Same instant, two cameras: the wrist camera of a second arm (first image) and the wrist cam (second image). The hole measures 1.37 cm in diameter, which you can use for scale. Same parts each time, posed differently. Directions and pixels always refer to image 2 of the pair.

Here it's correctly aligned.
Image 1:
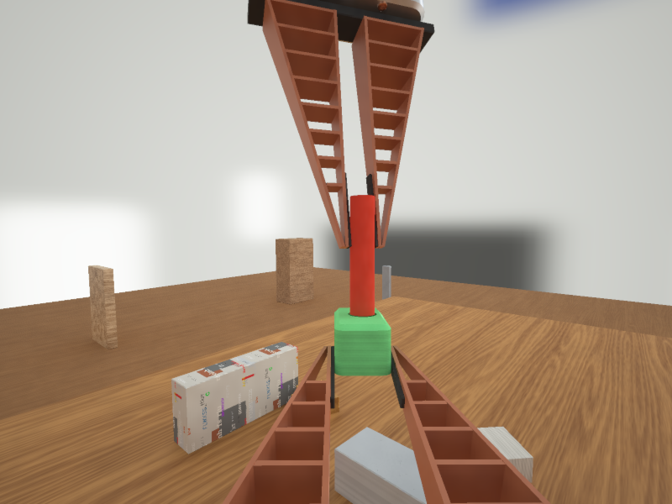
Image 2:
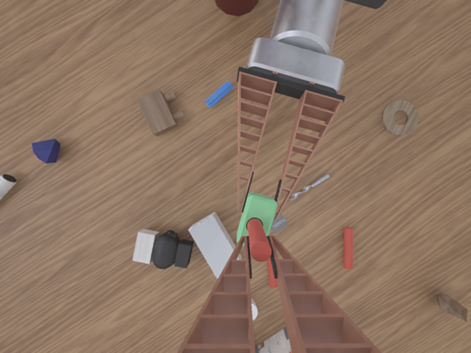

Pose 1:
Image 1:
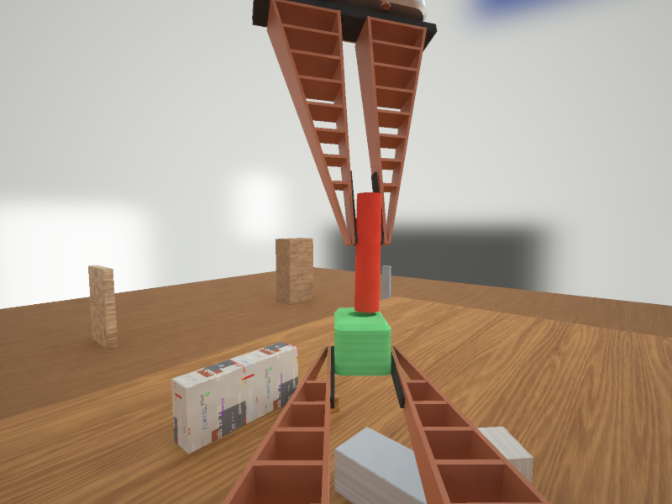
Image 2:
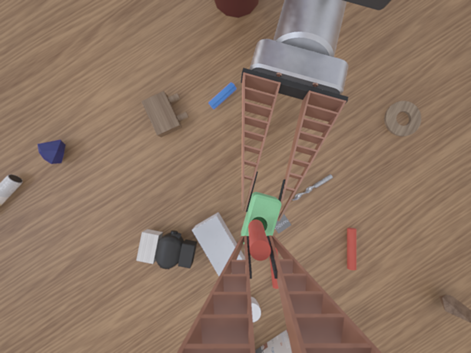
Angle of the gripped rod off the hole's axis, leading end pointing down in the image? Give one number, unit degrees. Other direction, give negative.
1.1

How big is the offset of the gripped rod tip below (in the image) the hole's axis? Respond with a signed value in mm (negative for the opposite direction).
1.1

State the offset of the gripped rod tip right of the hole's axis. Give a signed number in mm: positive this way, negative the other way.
-2.6

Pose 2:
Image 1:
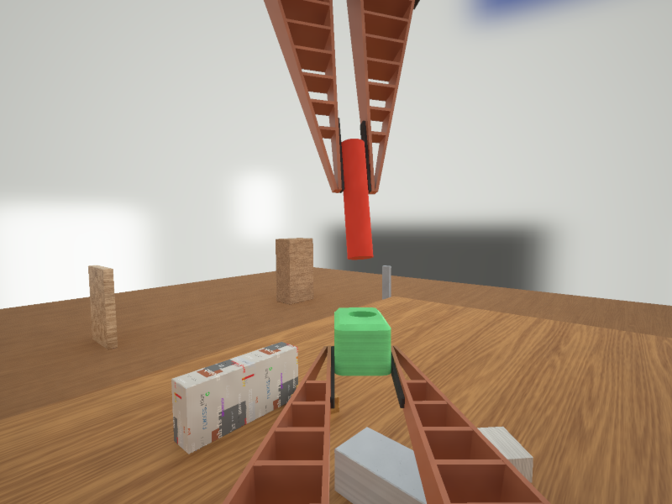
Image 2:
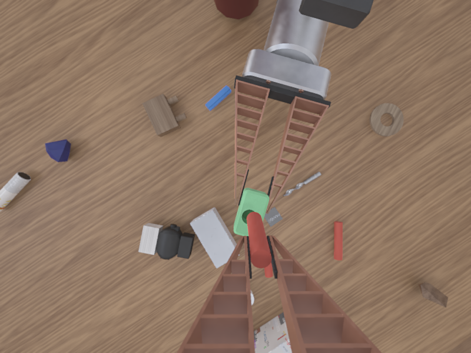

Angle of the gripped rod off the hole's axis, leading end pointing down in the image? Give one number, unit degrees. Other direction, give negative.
-10.5

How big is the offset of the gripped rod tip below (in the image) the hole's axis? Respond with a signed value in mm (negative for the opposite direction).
-4.8

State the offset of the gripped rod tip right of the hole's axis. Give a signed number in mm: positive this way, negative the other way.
2.7

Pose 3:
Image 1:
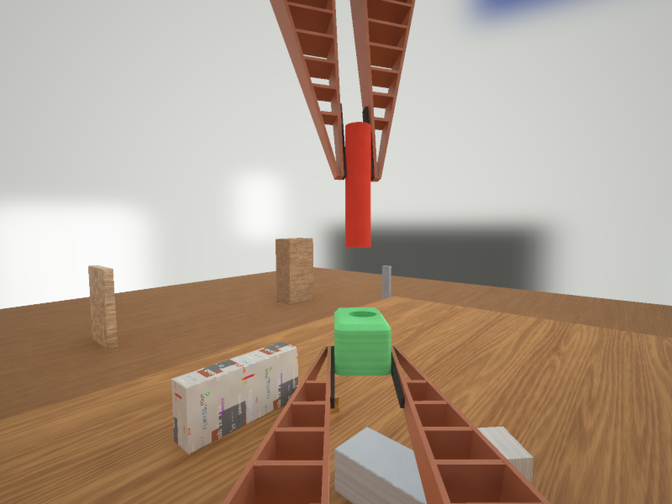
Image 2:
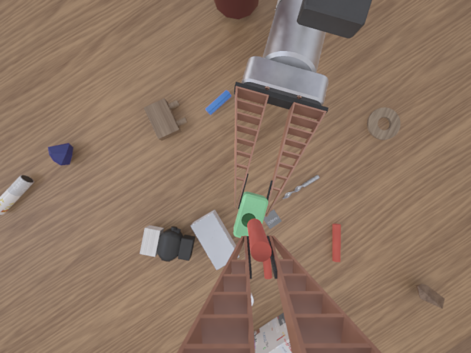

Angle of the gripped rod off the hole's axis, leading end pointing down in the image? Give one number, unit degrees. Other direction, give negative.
0.0

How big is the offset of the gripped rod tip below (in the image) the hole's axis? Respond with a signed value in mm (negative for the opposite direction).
-3.2

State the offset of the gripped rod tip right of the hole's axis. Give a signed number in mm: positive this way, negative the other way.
3.3
